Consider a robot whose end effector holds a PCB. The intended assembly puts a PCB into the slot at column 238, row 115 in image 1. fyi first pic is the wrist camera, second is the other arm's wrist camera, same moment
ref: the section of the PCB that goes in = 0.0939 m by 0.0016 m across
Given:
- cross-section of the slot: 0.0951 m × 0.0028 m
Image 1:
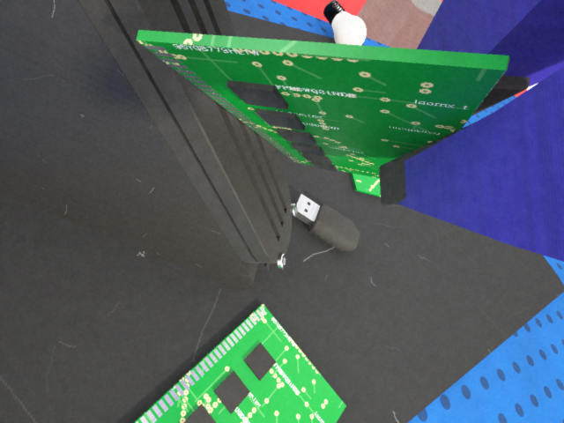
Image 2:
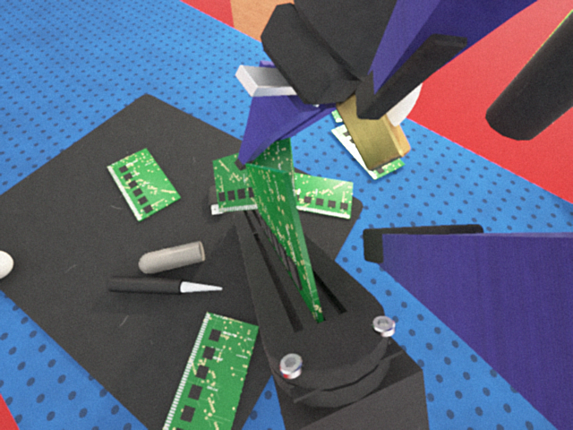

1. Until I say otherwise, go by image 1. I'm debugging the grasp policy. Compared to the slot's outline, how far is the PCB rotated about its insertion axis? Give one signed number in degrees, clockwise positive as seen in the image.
-38.6°
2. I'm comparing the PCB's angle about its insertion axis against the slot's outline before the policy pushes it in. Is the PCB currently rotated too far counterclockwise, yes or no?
Yes.
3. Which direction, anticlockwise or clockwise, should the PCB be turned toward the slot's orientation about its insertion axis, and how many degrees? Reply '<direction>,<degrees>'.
clockwise,38.6
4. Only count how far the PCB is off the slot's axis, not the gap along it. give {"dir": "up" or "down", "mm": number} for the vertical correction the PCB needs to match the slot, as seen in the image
{"dir": "up", "mm": 3.8}
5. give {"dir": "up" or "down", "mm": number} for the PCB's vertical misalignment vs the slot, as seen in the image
{"dir": "down", "mm": 3.8}
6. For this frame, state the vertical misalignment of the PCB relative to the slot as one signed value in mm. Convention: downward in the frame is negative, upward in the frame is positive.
-3.8 mm
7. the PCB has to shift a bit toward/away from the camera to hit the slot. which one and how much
toward, 2.6 mm
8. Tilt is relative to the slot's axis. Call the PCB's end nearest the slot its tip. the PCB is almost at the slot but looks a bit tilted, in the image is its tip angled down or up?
its tip is angled up.
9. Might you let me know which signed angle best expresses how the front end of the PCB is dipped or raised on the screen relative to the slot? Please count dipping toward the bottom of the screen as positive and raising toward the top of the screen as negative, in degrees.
-14.4°
